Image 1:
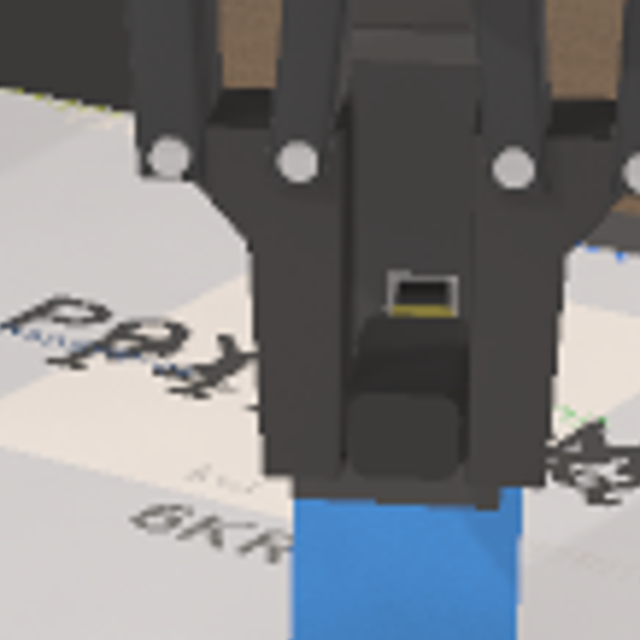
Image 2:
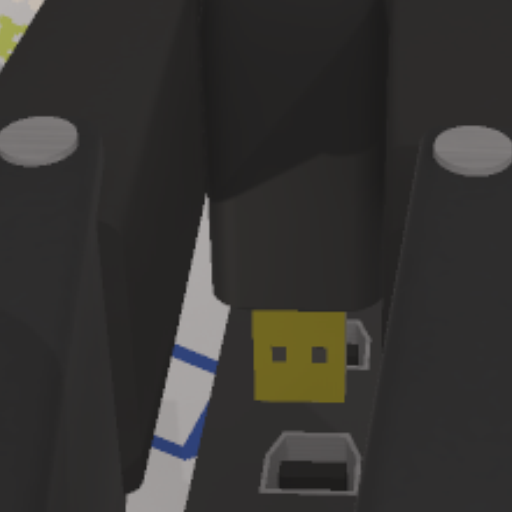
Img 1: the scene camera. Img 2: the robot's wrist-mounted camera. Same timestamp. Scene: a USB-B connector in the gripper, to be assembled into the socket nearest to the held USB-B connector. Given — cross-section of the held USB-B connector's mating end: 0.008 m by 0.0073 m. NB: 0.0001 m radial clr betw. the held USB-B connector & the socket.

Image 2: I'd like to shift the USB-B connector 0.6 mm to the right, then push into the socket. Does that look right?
No. Tilt the USB-B connector's back end 3° further from the camera, pivoting on its tip. Then make that move, and push it straight in.
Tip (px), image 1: (424, 333)
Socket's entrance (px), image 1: (421, 306)
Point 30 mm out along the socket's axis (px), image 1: (413, 385)
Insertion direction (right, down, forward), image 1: [0.11, -0.22, 0.97]
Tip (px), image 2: (302, 376)
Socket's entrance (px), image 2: (312, 462)
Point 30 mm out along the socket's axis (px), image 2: (302, 191)
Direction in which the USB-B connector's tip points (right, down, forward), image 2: [-0.02, 0.86, 0.50]
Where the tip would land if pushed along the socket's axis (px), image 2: (305, 461)
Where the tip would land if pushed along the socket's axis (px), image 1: (426, 307)
